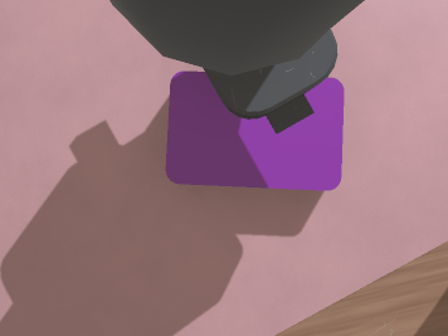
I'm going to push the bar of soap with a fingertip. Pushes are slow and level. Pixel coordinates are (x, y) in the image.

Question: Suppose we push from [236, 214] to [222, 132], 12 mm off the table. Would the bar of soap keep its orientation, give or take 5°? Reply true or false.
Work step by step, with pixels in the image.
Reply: In the image, it goes mostly up.
The center of mass is at [254, 130].
The push's line passes left of the center of mass.
Pushing up, left of the center of mass, turns it clockwise.
Answer: false
